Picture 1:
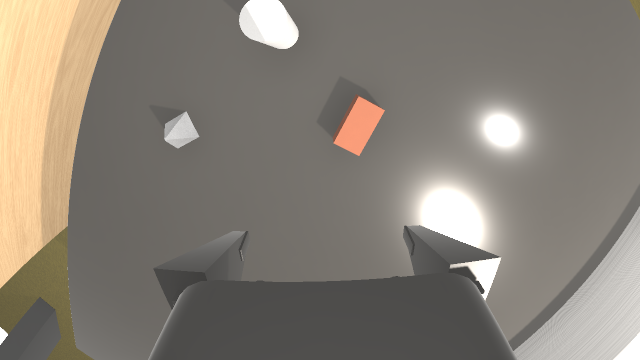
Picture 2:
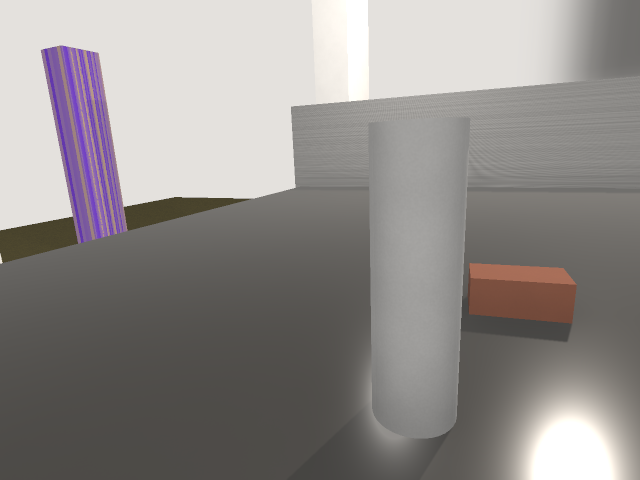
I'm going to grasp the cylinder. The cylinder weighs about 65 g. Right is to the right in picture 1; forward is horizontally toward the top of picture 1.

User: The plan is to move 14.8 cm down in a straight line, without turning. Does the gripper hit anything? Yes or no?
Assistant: No
